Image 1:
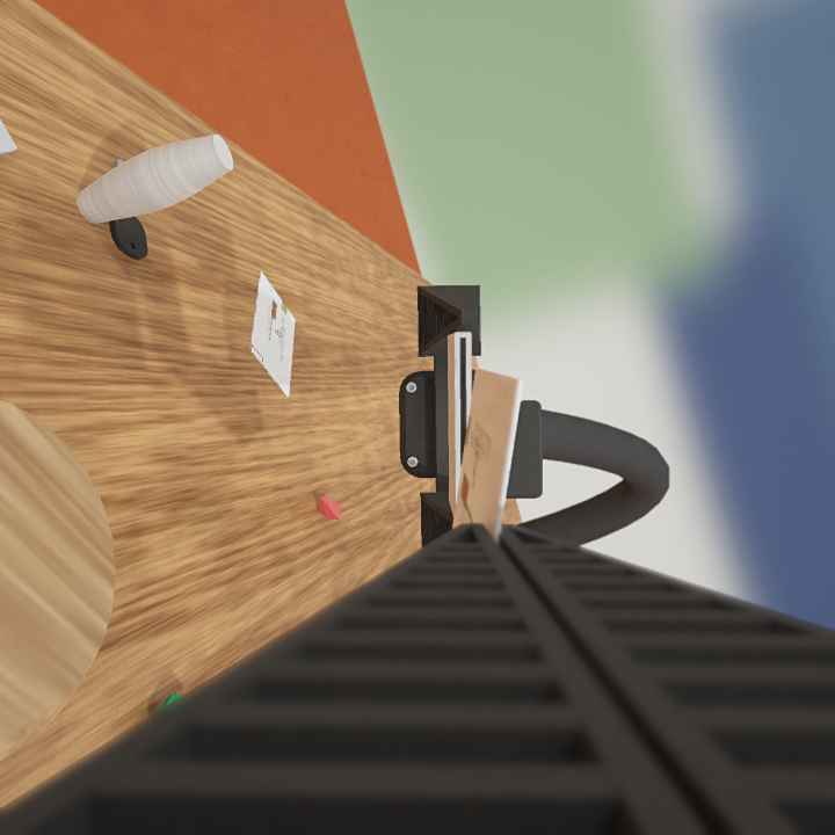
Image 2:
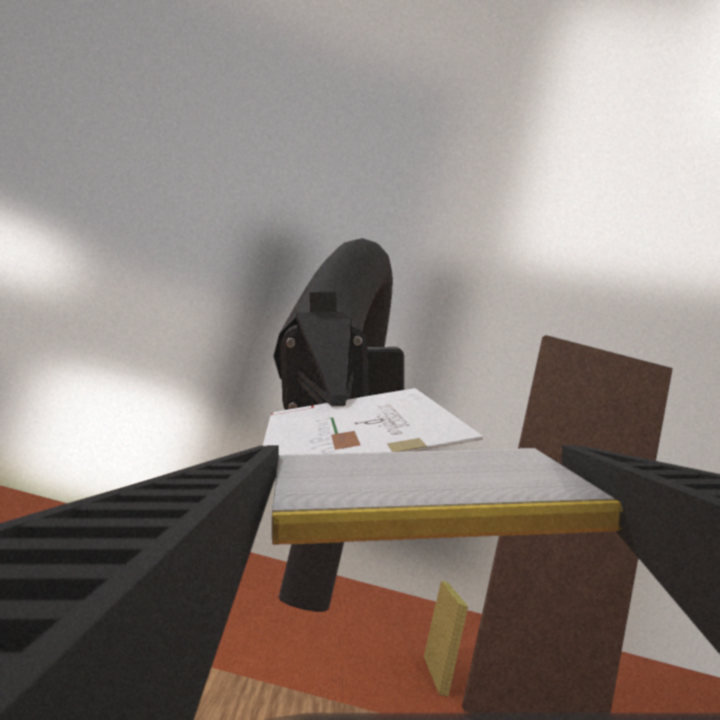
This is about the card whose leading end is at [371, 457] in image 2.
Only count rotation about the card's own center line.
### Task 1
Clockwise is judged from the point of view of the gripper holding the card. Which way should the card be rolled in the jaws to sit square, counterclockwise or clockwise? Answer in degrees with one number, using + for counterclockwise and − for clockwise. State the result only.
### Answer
+7
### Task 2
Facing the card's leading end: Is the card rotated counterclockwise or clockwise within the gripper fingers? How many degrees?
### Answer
Counterclockwise, 7°
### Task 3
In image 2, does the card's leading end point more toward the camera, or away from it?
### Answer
Toward
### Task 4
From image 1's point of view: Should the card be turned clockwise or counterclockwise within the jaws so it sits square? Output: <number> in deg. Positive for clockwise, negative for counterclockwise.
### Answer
-7
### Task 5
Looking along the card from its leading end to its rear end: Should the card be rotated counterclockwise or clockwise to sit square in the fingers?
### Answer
Clockwise
